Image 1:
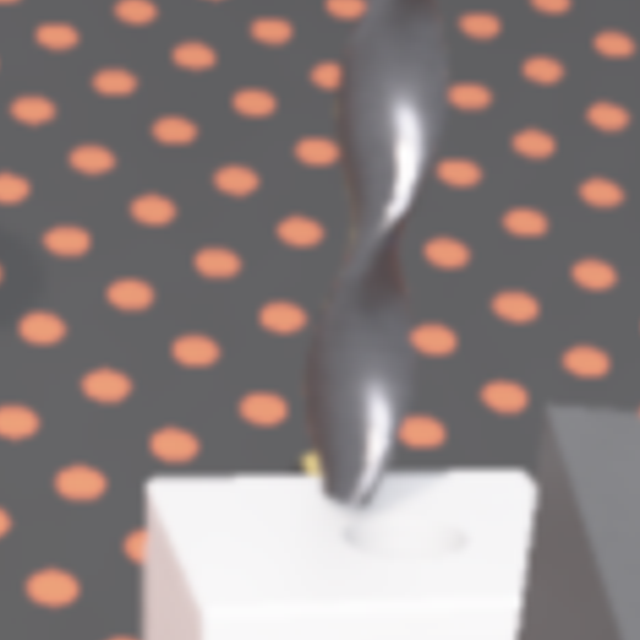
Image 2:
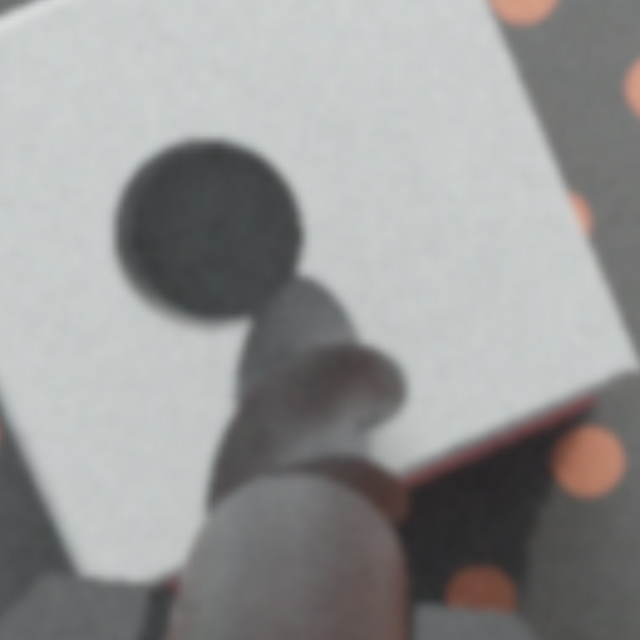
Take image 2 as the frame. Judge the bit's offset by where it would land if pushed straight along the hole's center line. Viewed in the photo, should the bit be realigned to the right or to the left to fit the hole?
Left

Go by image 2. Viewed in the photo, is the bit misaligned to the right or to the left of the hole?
Right

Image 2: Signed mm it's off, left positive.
-7.6 mm

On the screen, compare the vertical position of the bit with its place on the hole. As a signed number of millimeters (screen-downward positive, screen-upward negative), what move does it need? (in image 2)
-7.6 mm

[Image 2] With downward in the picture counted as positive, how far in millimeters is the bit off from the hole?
+7.6 mm

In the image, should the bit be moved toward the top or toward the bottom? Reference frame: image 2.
Top

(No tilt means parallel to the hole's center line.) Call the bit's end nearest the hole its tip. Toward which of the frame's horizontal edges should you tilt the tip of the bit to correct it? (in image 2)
Toward the bottom edge

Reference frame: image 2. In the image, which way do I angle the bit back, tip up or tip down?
Tip down

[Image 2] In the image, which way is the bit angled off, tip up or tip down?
Tip up

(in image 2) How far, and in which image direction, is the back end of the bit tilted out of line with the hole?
2° to the left
